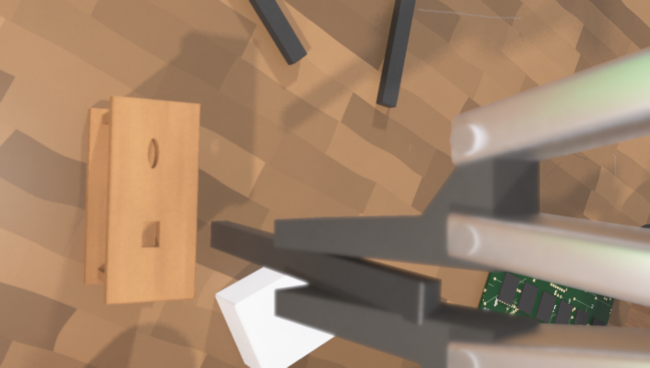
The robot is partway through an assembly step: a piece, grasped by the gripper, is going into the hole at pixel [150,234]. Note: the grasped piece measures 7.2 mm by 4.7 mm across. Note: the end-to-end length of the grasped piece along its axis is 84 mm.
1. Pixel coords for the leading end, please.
(218, 233)

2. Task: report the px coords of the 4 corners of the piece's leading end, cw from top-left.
(210, 221), (226, 220), (225, 245), (209, 246)

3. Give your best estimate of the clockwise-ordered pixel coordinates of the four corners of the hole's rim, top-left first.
(142, 221), (160, 221), (159, 247), (141, 247)

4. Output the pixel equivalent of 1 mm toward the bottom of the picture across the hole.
3.6

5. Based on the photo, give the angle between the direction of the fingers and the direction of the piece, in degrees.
10

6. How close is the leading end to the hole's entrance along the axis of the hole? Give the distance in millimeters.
Can't tell exactly when looking along the axis: roughly 5 to 24 mm. A look from the side would help.

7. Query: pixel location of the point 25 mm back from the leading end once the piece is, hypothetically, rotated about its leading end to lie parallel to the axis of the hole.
(253, 242)

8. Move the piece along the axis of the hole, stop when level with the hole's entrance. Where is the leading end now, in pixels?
(204, 230)

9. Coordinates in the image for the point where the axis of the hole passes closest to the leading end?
(161, 237)

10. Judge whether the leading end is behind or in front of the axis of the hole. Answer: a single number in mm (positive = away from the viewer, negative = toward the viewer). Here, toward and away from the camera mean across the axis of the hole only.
+14.8

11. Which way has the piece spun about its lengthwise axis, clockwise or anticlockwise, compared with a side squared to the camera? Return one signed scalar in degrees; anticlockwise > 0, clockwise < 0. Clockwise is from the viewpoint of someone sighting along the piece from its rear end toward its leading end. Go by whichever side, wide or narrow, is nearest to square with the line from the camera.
+19

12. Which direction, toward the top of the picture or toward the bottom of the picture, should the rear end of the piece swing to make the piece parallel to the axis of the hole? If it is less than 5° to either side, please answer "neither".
neither

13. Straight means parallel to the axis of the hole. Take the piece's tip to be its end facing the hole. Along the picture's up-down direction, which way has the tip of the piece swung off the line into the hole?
Upward

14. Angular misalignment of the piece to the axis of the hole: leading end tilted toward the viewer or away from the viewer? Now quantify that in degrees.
5° toward

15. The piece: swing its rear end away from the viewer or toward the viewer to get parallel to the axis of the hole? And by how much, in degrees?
5° toward
